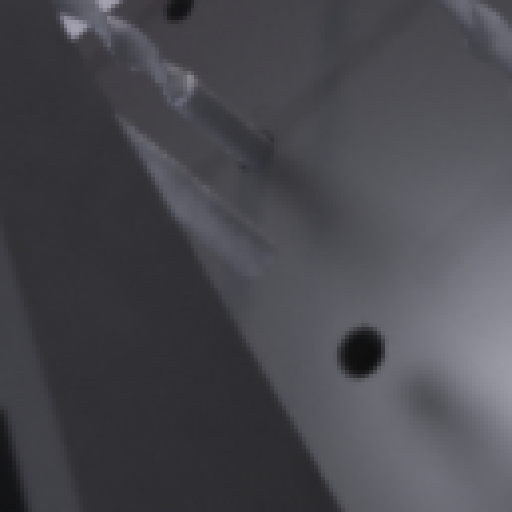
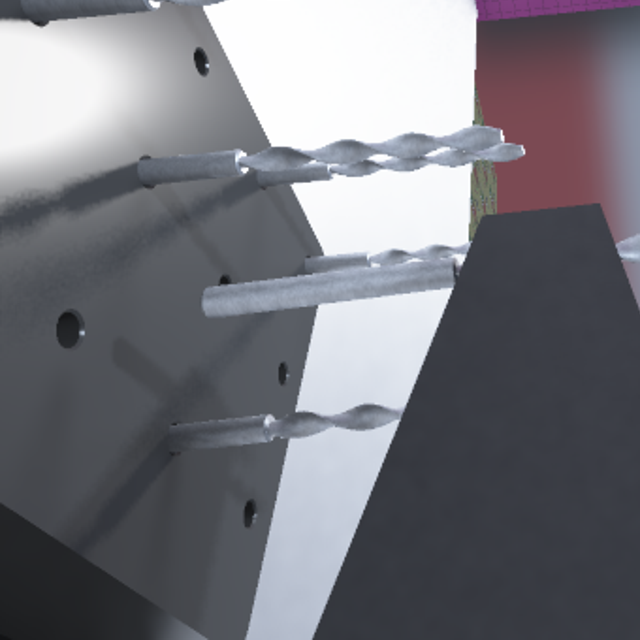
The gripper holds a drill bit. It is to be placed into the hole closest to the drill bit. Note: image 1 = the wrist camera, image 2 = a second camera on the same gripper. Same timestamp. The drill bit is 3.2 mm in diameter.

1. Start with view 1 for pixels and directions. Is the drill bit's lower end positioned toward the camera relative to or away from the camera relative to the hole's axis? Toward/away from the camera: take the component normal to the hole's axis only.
away
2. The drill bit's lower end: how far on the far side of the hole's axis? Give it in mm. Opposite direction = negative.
+1.6
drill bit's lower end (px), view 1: (260,258)
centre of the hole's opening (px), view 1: (361,352)
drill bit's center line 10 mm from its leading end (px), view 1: (177,193)
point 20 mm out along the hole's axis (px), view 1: (207,237)
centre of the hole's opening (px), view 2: (71,329)
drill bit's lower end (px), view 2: (206,303)
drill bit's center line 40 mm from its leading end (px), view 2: (588,255)
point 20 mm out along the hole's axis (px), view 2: (270,308)
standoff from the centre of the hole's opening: 12.9 mm
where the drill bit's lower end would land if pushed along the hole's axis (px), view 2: (80,316)
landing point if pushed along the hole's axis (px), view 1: (354,330)
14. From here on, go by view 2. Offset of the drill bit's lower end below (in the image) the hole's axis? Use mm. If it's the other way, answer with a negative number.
-1.2
